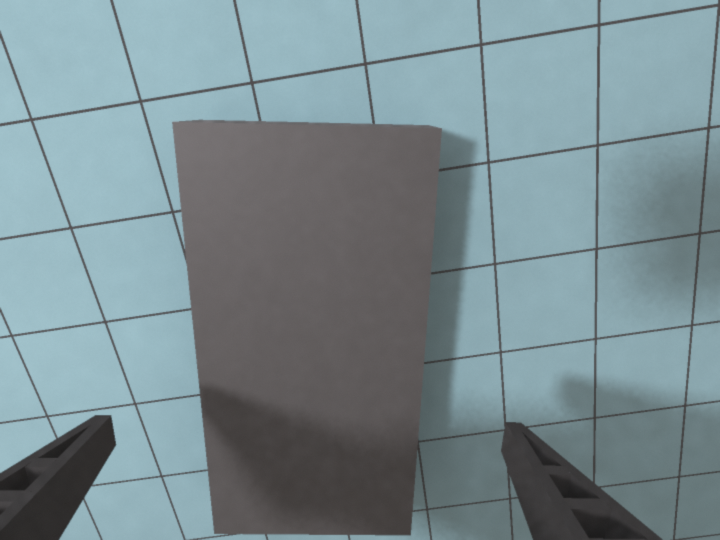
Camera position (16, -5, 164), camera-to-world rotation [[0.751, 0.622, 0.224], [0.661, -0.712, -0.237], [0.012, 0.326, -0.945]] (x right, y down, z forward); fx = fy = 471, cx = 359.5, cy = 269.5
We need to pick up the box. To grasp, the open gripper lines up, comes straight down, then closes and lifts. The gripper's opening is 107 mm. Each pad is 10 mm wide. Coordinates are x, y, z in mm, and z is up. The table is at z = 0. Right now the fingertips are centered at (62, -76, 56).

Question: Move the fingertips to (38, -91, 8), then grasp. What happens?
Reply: A finger hits the box on the way in.
